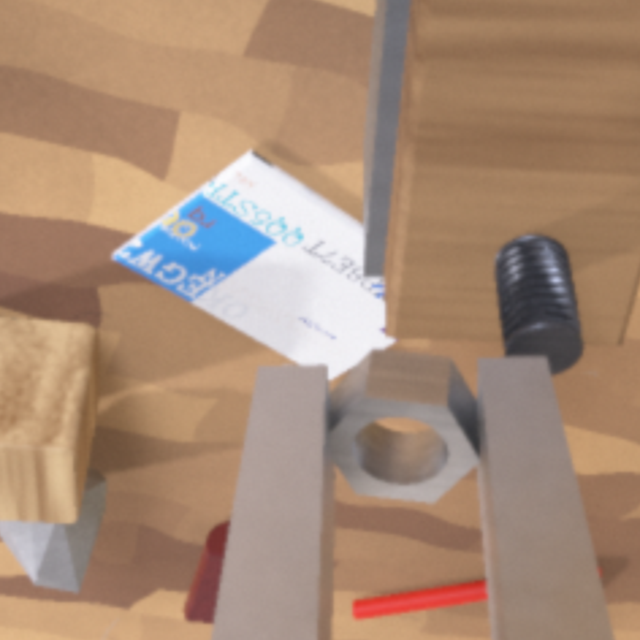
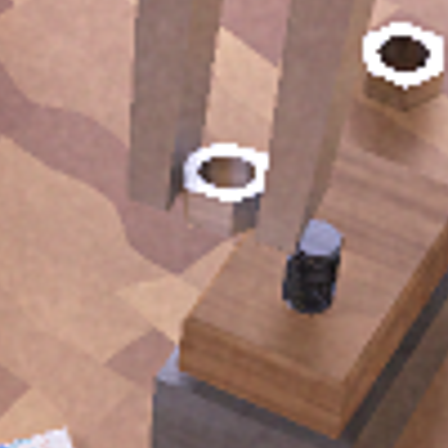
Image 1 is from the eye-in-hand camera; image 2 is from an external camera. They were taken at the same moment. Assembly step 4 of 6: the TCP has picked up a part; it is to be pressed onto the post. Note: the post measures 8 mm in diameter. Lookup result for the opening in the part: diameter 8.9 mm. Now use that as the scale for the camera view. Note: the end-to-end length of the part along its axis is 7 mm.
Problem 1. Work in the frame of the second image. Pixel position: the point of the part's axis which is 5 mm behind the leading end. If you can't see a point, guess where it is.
(227, 181)

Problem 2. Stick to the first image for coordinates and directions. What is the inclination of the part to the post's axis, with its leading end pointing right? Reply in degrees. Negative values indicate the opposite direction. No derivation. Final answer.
6

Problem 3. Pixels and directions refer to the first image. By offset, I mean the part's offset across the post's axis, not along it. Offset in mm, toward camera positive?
-1.9 mm

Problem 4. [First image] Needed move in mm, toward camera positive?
1.9 mm

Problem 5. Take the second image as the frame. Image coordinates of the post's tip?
(316, 237)

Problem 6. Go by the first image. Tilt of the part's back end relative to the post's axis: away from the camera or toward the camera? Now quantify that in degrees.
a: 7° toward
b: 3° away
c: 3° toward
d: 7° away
a

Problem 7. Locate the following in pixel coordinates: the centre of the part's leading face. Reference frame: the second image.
(226, 208)

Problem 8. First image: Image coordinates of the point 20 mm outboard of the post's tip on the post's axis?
(570, 529)

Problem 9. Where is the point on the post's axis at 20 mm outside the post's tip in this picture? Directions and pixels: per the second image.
(331, 141)

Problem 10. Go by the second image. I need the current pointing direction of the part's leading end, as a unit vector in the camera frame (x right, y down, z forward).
[0.03, 0.85, 0.52]

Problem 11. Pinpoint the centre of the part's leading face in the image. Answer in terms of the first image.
(406, 399)

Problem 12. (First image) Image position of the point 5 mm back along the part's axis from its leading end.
(401, 437)

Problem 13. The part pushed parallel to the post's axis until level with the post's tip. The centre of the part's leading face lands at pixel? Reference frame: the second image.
(224, 221)

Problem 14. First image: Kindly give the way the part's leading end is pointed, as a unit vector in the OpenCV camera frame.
[0.07, -0.58, 0.81]

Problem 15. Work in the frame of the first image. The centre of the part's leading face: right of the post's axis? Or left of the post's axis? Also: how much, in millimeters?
left, 13.7 mm

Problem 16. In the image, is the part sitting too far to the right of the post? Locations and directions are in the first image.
No

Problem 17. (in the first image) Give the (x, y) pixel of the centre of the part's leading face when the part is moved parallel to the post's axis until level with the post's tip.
(405, 377)

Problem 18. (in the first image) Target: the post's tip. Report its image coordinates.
(544, 352)

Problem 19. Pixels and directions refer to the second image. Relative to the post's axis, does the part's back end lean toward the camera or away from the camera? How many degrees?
away, 8°

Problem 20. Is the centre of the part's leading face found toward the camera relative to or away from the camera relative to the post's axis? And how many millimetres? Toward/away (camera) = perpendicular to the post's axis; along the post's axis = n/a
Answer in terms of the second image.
away, 0.4 mm
